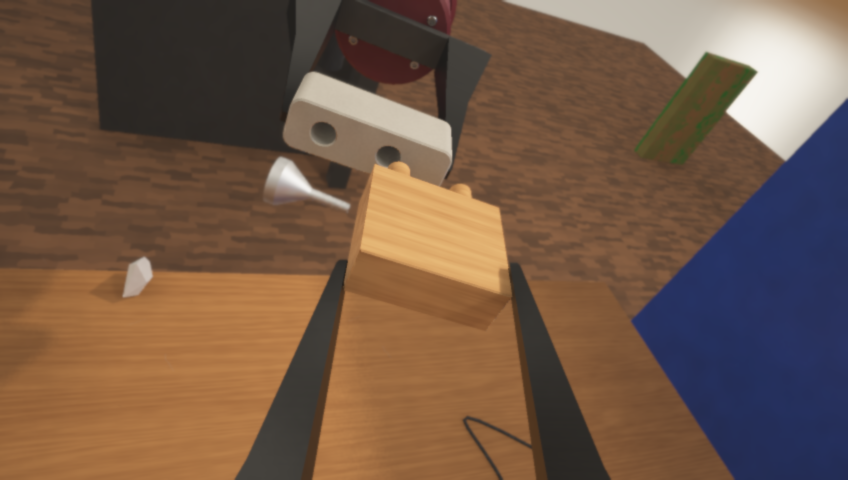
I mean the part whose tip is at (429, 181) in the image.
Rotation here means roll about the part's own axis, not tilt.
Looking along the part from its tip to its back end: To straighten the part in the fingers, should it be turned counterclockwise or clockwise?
clockwise
